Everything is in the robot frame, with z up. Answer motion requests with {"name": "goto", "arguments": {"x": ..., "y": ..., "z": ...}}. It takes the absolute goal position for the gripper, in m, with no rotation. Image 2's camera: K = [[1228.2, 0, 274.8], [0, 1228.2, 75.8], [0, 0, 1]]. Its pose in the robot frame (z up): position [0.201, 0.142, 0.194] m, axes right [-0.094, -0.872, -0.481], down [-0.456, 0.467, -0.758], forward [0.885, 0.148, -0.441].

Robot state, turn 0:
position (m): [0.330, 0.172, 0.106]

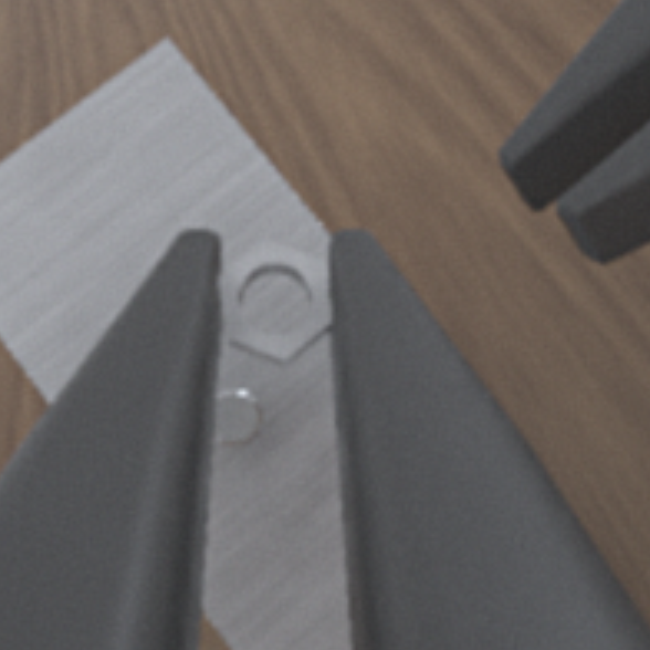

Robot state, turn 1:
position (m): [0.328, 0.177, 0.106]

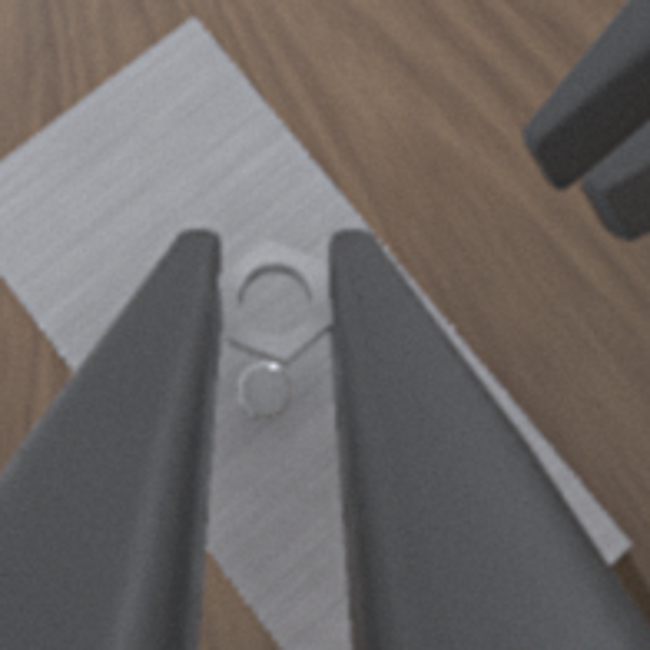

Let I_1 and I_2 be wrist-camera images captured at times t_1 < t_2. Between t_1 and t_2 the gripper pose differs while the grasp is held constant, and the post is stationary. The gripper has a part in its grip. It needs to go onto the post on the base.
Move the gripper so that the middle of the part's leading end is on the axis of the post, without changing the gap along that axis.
{"name": "goto", "arguments": {"x": 0.322, "y": 0.181, "z": 0.101}}

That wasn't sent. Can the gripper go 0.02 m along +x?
{"name": "goto", "arguments": {"x": 0.348, "y": 0.177, "z": 0.106}}
